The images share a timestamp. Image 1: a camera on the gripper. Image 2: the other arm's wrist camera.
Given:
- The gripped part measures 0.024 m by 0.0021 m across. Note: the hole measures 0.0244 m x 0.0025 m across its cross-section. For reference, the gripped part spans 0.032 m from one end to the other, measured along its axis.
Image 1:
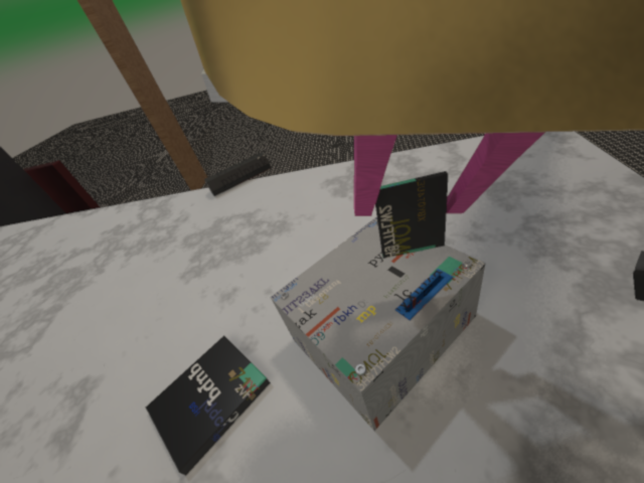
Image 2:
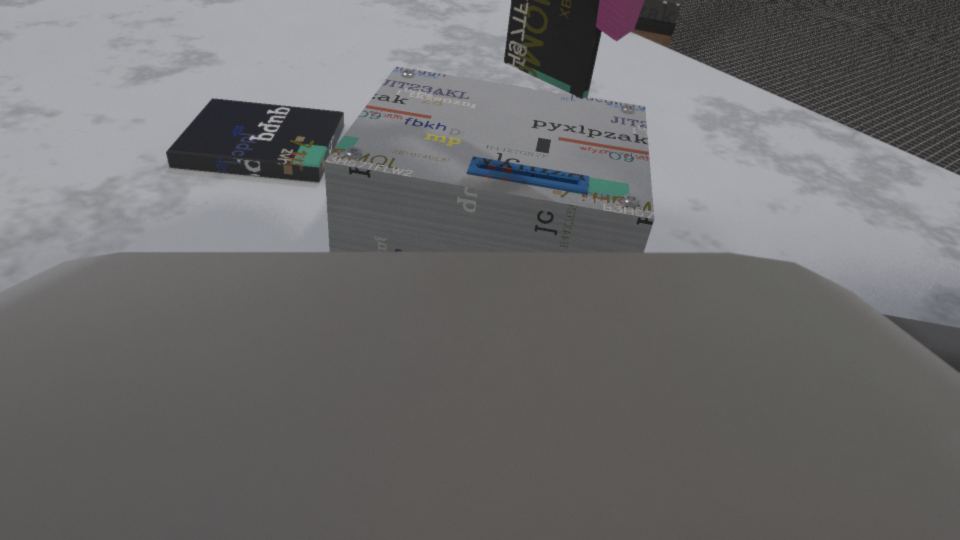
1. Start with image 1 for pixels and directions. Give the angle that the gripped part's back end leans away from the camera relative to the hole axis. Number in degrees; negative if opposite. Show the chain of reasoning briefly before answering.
If it were straight, the gripped part would be seen about 46° from end-on
It's seen about 46° from end-on
Its back end leans 46 - 46 = 0°
=> 0

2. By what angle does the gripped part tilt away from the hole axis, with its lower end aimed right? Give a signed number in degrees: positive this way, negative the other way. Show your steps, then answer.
Lower end at (412, 250)
30 mm back along its center line: (410, 185)
If it were straight, that would be at (410, 185)
The difference has a component of 0.0 px right
At about 3.17 px/mm, that's 0.0 / 3.17 = 0.0 mm
Its back end leans asin(0.0 / 30) = 0° that way
=> 0

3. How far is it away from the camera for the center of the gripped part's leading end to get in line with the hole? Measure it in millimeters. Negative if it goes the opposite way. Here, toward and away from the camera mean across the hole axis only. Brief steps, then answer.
Image 1: lower end at (412, 250), hole at (424, 292)
Image 2: lower end at (544, 79), hole at (529, 172)
Let g be the gap along the axis, d the offset away from image 1's camera, and s the offset to the right in image 1
s ≈ -4.2 mm
In image 1 it looks 15.8 mm out along the axis: 0.62 g + 0.78 d + 0.02 s = 15.8
In image 2 it looks 21.5 mm out along the axis: 0.87 g + 0.3 d - 0.4 s = 21.5
Solving: g = 21.7 mm, d = 3.1 mm
=> -3.1

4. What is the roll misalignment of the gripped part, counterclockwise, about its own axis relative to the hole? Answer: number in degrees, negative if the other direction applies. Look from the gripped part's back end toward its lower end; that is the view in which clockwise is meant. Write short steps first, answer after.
Across its lower end, its midline runs from (382, 257) to (443, 244)
Matched to the hole, that would run from (392, 268) to (431, 234)
So it's rolled about 36° clockwise
=> -36
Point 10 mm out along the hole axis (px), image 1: (424, 276)
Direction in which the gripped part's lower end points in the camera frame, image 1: [0.23, 0.74, 0.64]
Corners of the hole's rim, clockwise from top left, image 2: (481, 162), (578, 178), (578, 183), (479, 166)
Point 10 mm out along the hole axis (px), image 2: (535, 135)
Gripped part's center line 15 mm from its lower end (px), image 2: (555, 12)
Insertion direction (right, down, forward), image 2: [-0.09, 0.78, 0.62]
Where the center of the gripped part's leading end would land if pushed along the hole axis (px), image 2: (530, 162)
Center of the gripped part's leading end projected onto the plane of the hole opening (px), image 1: (414, 286)
